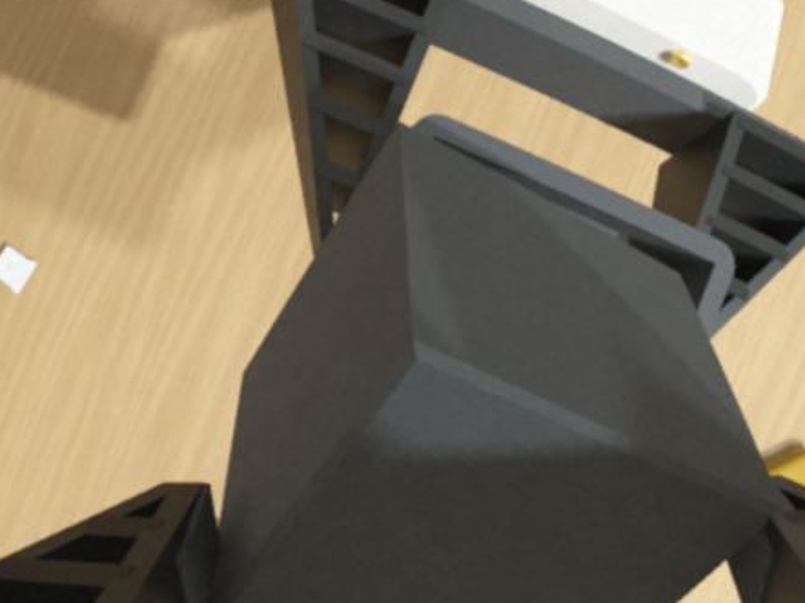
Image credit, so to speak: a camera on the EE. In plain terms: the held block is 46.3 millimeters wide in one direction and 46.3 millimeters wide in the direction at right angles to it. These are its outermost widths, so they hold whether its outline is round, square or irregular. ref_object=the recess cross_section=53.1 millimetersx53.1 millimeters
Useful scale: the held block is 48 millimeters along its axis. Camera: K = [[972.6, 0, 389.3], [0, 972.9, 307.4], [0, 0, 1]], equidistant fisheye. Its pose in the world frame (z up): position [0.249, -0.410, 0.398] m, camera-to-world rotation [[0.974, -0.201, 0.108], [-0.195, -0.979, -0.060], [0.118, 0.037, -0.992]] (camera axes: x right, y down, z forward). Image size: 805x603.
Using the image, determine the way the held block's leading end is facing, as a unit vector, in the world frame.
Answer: [0.19, 0.51, -0.84]

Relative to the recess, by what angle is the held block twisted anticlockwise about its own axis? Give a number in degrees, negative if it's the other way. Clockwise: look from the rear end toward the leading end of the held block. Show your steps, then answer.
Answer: Across its leading end, its midline runs from (320, 256) to (578, 378)
Matched to the recess, that would run from (313, 268) to (586, 368)
So it's rolled about 6° clockwise
So: -6

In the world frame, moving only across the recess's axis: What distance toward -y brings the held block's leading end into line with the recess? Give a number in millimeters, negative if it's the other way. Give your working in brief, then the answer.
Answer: Move to the right ≈ 13.4 mm, along [0.98, -0.19, 0.02]
Move toward the bottom of the picture ≈ 6.6 mm, along [-0.19, -0.98, -0.04]
y: 13.4 × -0.19 + 6.6 × -0.98 = -9.0 mm
So: 9.0

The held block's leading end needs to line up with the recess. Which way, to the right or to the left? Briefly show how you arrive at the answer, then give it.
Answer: Leading end at (457, 320), recess at (520, 350)
Gap along the axis ≈ 16.6 mm
Pushed straight in, it lands at (439, 311)
Its miss has a component of 81.3 px to the left
Scale that way ≈ 6.04 px/mm
Offset = 81.3 / 6.04 = 13.5 mm
So: Right

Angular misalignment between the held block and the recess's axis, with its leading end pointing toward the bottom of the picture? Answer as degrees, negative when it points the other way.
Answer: -30

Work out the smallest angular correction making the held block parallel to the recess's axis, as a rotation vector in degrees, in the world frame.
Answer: [-29, 10, 0]

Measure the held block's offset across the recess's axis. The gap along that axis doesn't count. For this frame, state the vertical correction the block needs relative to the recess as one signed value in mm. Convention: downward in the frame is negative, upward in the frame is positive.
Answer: -6.6 mm

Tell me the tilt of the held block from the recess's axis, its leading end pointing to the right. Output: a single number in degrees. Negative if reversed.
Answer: 4

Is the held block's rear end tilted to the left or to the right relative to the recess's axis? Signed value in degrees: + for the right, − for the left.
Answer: -4

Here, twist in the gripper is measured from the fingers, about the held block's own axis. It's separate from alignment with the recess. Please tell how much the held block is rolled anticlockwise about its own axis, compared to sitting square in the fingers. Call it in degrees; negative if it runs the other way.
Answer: -33
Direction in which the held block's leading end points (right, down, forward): [-0.02, -0.57, 0.82]
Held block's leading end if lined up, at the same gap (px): (546, 364)
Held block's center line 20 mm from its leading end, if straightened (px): (484, 335)
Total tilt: 31 deg
